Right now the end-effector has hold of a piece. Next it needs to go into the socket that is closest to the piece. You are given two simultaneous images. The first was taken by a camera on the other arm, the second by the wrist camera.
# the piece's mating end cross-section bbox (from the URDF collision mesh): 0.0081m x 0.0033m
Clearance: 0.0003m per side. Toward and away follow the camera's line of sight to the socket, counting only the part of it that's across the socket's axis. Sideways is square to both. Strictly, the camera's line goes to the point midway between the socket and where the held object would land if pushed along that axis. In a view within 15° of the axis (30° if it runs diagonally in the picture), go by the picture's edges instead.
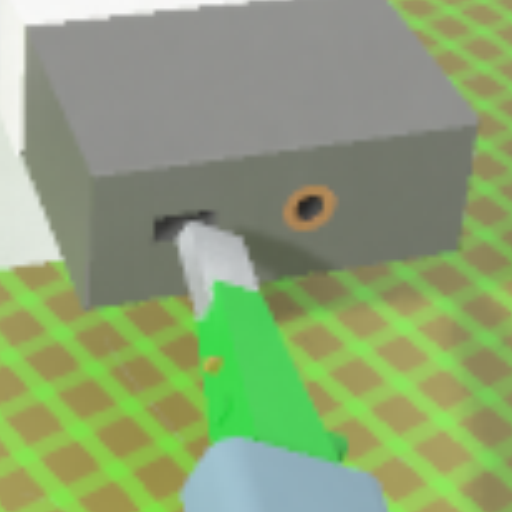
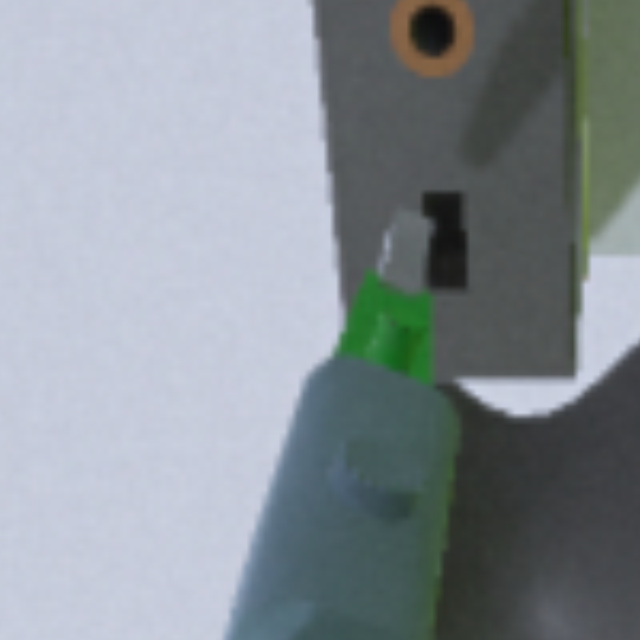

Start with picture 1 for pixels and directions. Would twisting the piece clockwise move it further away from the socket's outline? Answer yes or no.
Yes

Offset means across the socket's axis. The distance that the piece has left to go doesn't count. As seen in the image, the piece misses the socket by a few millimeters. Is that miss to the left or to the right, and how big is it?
To the right, 2.2 mm

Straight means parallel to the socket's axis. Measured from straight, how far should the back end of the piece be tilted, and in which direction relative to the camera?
3°, away from the camera

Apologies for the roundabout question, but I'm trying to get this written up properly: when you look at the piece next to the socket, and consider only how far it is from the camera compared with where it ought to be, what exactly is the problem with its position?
It's too close to the camera

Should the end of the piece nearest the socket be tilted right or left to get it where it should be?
left

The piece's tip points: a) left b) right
b
